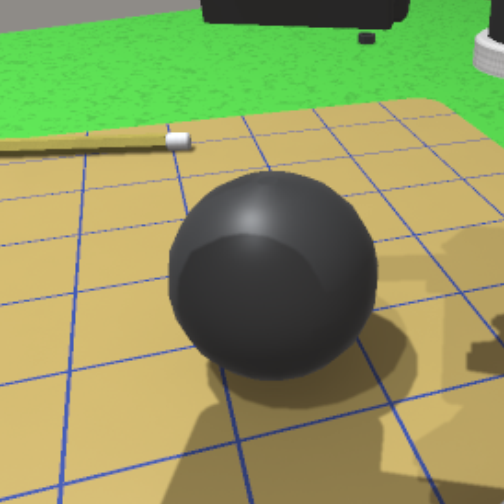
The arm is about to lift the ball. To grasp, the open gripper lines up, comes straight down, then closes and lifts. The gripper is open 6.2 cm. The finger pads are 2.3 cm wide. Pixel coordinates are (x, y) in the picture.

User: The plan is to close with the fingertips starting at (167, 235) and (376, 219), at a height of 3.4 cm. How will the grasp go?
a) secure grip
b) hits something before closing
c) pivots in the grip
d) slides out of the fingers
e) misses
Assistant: a
